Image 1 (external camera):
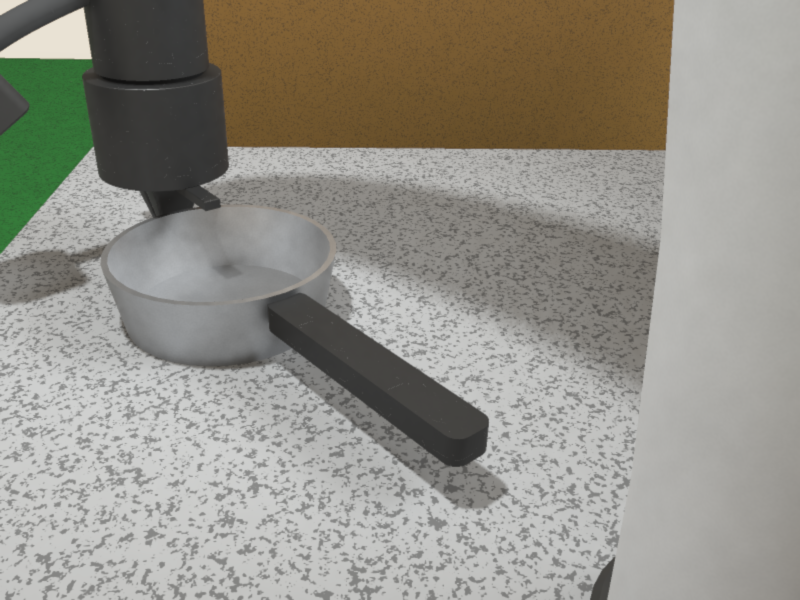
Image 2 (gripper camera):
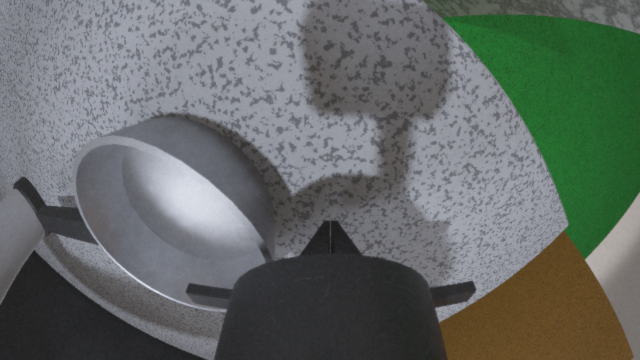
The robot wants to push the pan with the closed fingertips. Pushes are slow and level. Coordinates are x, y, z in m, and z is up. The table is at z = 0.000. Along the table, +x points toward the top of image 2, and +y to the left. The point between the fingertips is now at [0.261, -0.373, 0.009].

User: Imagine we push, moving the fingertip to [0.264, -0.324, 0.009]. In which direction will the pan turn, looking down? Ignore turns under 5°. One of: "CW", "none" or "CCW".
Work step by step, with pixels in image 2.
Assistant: The push goes from [330, 225] to [240, 218].
In image 2, it goes mostly left.
The center of mass is at [162, 217]. Projected to the push's height, it's at [167, 210].
The push's line passes through the center of mass.
Pushing left, through the center of mass, slides it with almost no turn.
Answer: none
